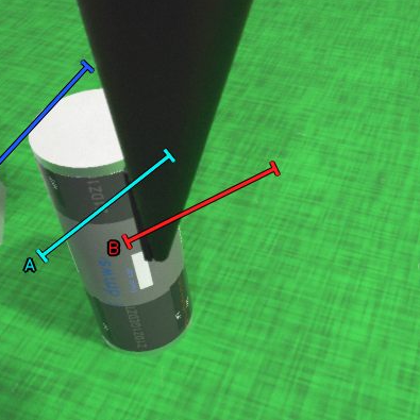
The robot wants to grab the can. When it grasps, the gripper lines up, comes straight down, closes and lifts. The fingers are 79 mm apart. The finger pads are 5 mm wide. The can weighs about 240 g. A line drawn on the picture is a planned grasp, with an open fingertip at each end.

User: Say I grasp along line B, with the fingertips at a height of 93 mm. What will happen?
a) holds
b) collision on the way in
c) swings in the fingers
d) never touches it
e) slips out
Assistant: b
